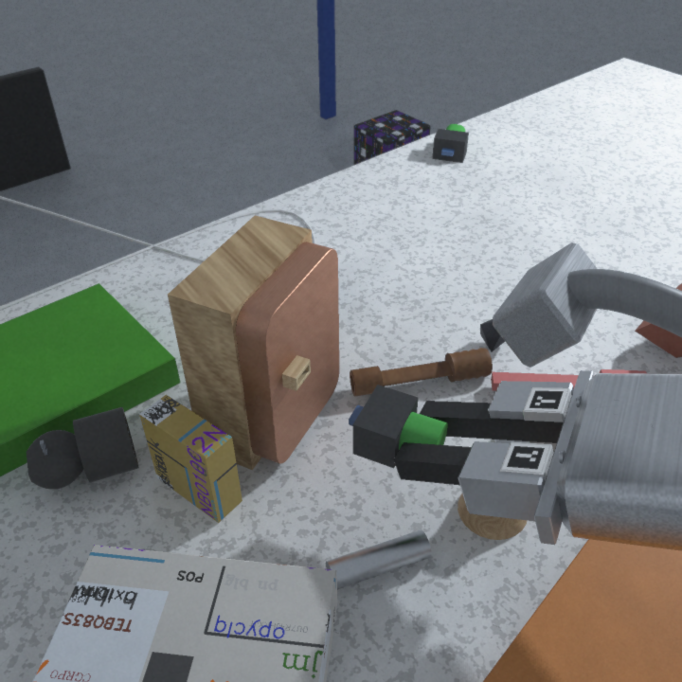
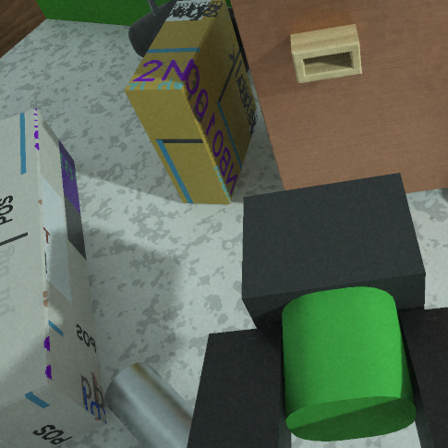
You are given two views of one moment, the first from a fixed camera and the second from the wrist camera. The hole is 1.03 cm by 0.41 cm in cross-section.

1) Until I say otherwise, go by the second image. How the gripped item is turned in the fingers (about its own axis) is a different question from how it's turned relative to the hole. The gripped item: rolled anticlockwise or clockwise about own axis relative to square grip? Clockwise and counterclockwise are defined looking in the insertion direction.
Anticlockwise

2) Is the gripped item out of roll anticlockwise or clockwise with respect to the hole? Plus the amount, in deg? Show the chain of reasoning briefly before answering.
Across its tip, its midline runs from [301, 198] to [349, 190]
Matched to the hole, that would run from [301, 198] to [349, 190]
So it's rolled about 0°
=> 0°

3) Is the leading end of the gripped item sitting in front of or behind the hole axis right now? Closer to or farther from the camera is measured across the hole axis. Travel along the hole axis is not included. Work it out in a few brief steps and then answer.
The second image: tip at [325, 194], hole at [327, 64]
The first image: tip at [352, 414], hole at [303, 375]
Let g be the gap along the axis, d the offset away from the second image's camera, and s the offset to the right in the second image
s ≈ -3.7 mm
In the second image it looks 24.5 mm out along the axis: 0.57 g + 0.82 d + 0.02 s = 24.5
In the first image it looks 27.5 mm out along the axis: 0.93 g + 0.26 d + 0.26 s = 27.5
Solving: g = 27.6 mm, d = 10.8 mm
=> Behind
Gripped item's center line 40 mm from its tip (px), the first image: [433, 441]
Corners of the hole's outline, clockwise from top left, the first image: [308, 365], [308, 371], [298, 385], [298, 379]
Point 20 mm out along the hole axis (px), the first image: [341, 388]
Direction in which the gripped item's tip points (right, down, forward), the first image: [-0.91, -0.27, 0.31]
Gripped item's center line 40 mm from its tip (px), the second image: [349, 399]
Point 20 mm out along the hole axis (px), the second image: [336, 125]
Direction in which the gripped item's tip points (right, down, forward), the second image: [-0.07, -0.75, 0.65]
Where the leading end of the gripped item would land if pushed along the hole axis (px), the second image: [315, 105]
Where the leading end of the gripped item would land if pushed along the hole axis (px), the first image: [300, 396]
